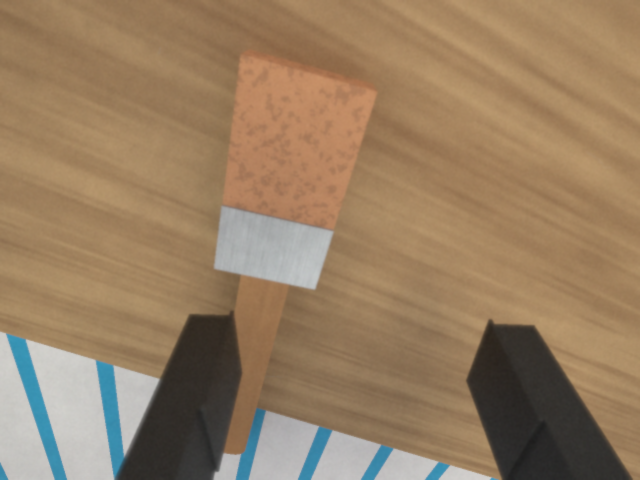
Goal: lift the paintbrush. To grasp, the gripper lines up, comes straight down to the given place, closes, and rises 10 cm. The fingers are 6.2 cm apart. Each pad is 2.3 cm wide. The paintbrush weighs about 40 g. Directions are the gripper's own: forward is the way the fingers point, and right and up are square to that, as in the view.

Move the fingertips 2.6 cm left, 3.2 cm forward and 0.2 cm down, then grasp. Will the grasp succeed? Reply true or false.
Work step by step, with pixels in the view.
Open fingertips: [181, 273] and [365, 279]
Their height above the table: 2.0 cm
Way in: clear.
Between the pads: nothing. They close 0.7 cm short of it.
Answer: false
